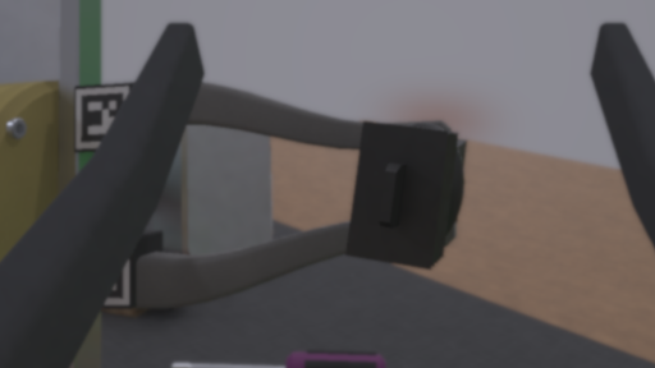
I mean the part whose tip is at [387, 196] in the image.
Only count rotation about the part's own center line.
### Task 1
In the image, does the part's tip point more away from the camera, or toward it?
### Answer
toward
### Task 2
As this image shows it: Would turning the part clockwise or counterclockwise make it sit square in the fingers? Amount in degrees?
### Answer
counterclockwise, 10°
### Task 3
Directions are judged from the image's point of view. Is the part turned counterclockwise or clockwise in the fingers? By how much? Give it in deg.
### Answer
clockwise, 10°
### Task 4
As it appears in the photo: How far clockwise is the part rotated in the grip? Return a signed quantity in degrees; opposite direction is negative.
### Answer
10
